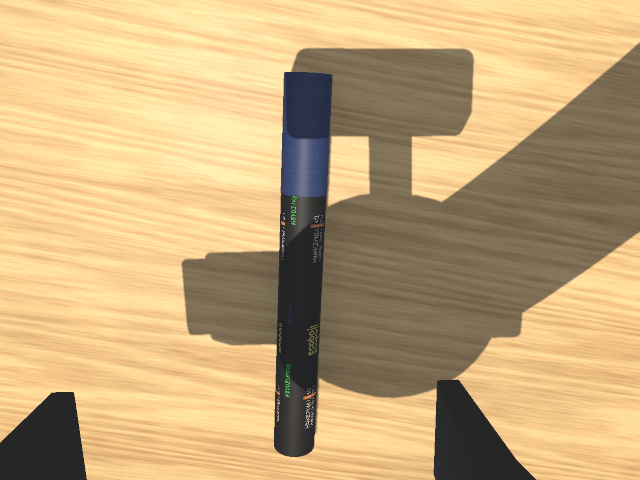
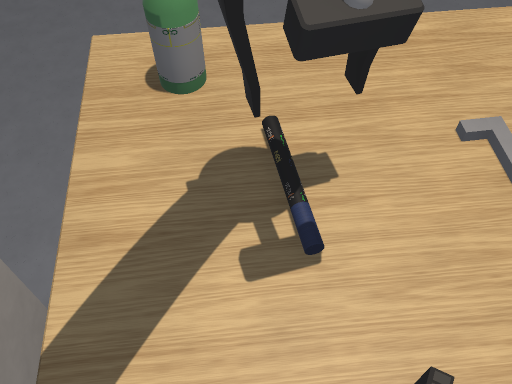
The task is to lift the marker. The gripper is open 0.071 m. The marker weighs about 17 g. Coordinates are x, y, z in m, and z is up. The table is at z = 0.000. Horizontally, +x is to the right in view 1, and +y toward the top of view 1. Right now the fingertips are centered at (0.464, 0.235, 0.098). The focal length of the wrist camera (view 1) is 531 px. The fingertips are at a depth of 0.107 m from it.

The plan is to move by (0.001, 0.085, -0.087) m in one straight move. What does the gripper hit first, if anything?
Nothing

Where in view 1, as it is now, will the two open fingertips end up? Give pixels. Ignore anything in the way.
(167, 42) and (388, 38)
